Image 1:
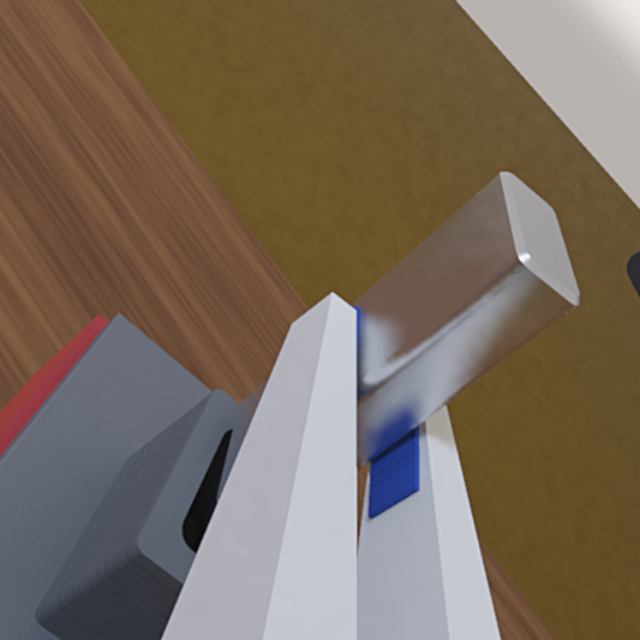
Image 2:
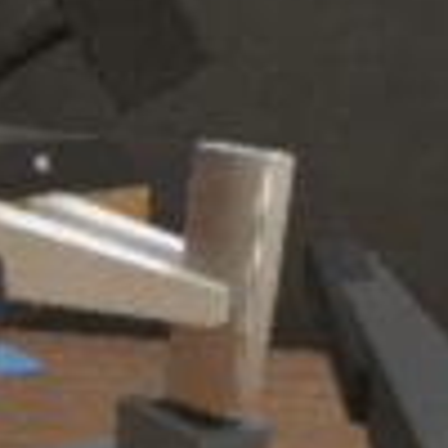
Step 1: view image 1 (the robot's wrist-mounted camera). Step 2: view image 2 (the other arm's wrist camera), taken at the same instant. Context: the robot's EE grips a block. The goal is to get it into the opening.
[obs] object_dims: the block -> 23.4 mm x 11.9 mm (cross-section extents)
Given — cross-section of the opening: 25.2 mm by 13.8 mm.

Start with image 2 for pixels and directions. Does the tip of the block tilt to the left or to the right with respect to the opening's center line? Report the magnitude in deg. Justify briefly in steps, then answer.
Tip at (209, 406)
50 mm back along its center line: (236, 213)
If it were straight, that would be at (226, 213)
The difference has a component of 9.8 px to the right
At about 4.1 px/mm, that's 9.8 / 4.1 = 2.4 mm
Its back end leans asin(2.4 / 50) = 3° that way, so its tip points to the left
Answer: 3 degrees left

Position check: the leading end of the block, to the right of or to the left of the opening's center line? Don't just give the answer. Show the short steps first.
Tip at (209, 406), opening at (193, 411)
Gap along the axis ≈ 2.9 mm
Pushed straight in, it lands at (208, 417)
Its miss has a component of 15.5 px to the right
Scale that way ≈ 3.87 px/mm
Offset = 15.5 / 3.87 = 4.0 mm
Answer: Right

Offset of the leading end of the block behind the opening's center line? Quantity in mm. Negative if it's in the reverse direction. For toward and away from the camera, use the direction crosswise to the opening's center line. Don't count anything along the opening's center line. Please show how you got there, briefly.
Image 2: tip at (209, 406), opening at (193, 411)
Image 1: tip at (254, 466), opening at (235, 499)
Let g be the gap along the axis, d the offset away from image 2's camera, and s the offset to the right in image 2
s ≈ 4.0 mm
In image 2 it looks 1.5 mm out along the axis: 0.94 g + 0.34 d = 1.5
In image 1 it looks 5.2 mm out along the axis: 0.72 g - 0.66 d + 0.2 s = 5.2
Solving: g = 2.9 mm, d = -3.5 mm
Answer: -3.5

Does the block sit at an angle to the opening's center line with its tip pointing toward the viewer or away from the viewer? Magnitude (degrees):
3 degrees toward

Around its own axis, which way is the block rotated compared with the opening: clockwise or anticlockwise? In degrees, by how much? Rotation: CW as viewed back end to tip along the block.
9 degrees anticlockwise
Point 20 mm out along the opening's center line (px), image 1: (317, 444)
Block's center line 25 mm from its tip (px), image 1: (348, 389)
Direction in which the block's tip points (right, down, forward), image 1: [-0.68, 0.62, 0.39]
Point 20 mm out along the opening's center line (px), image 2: (199, 337)
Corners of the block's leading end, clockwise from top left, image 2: (164, 397), (189, 392), (254, 415), (231, 422)
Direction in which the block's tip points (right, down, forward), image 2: [-0.12, 0.96, 0.26]
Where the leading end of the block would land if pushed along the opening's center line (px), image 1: (243, 474)
